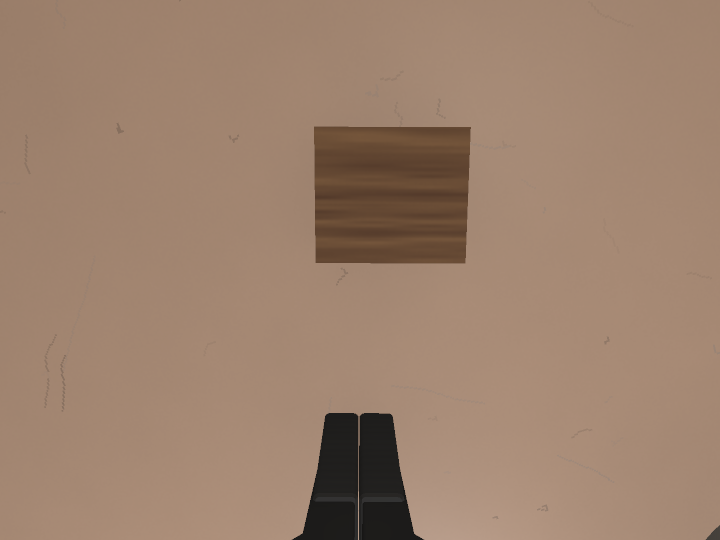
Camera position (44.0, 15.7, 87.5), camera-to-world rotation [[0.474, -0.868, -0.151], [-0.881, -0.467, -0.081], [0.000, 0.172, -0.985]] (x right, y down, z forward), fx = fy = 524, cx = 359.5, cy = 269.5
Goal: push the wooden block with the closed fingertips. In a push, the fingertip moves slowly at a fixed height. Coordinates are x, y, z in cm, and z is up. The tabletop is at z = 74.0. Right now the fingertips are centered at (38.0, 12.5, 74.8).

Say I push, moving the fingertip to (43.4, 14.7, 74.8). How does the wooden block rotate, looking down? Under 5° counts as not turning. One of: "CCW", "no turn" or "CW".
no turn

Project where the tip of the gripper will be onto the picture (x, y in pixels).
(385, 220)

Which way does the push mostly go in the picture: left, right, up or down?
up

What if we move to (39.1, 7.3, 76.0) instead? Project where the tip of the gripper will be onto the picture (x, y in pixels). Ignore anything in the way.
(571, 525)

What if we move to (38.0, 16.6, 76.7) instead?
(195, 403)
